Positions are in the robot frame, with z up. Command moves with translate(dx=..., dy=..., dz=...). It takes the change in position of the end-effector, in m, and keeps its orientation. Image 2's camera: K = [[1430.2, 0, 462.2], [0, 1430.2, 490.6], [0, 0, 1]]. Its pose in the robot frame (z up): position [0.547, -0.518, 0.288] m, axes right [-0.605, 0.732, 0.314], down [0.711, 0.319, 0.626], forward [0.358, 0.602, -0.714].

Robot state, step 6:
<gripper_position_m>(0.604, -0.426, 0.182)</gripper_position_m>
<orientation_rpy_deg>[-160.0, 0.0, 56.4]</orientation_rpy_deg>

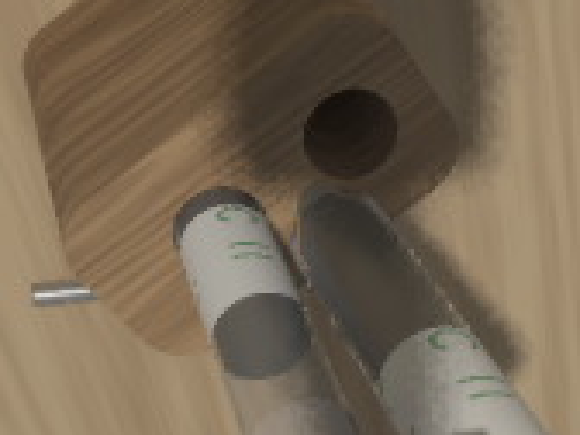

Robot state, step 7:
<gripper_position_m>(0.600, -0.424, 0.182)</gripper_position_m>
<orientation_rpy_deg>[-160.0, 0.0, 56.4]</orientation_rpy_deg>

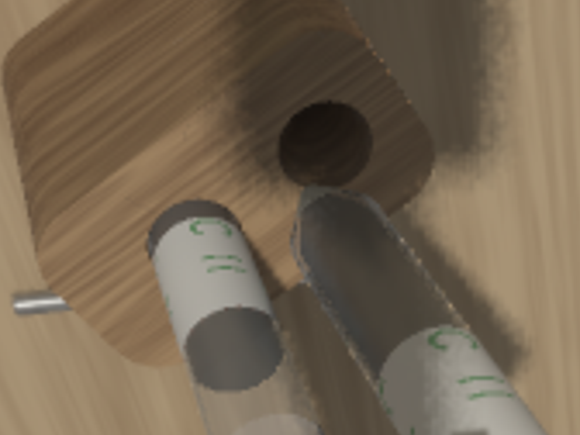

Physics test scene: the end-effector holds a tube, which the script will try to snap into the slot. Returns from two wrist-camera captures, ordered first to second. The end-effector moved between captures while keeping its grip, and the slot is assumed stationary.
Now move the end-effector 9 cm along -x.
translate(dx=-0.090, dy=0.000, dz=0.000)

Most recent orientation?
[-160.0, 0.0, 56.4]
